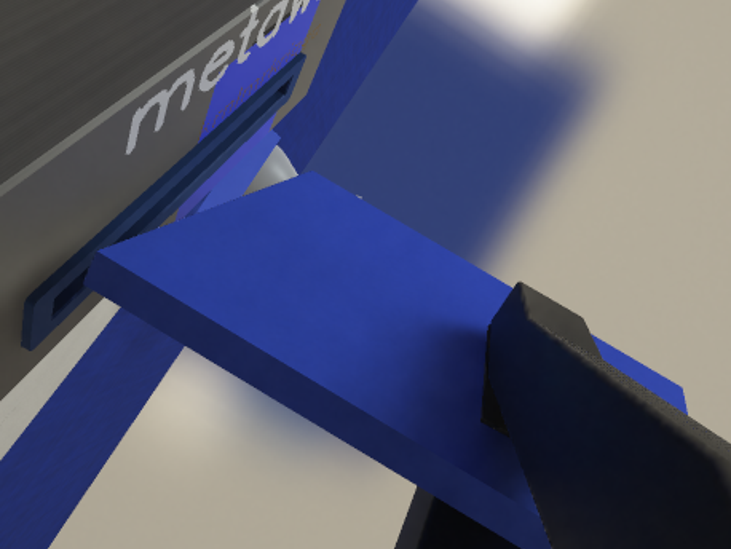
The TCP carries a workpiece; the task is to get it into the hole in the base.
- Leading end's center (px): (225, 212)
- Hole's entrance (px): (195, 174)
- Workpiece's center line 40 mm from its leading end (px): (466, 354)
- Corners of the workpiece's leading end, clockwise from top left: (95, 250), (311, 169), (301, 190), (81, 283)
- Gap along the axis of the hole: 6.8 mm
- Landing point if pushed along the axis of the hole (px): (182, 186)
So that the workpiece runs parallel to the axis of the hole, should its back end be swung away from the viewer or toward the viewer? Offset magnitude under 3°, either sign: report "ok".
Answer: Away
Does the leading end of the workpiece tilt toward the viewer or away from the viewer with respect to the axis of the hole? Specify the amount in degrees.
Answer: Away, 9.3°
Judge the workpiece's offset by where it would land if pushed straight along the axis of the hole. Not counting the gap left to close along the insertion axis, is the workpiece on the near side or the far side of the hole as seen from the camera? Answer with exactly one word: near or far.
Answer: near
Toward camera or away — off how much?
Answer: 1.8 mm toward the camera.
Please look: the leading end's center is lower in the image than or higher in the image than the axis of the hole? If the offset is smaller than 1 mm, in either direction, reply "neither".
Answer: Lower
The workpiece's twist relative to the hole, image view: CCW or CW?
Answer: CW
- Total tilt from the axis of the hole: 9.3°
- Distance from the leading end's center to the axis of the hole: 3.0 mm
